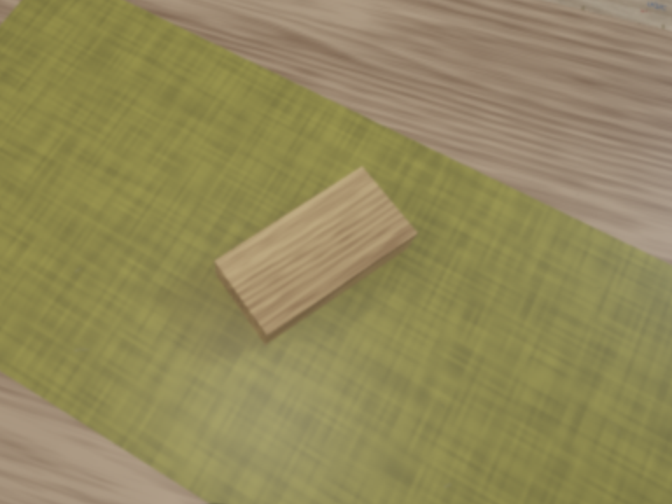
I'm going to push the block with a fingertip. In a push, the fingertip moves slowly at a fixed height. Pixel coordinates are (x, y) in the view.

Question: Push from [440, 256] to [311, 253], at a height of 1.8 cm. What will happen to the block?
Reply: It slides, and turns counterclockwise by about 10° (seen from above).
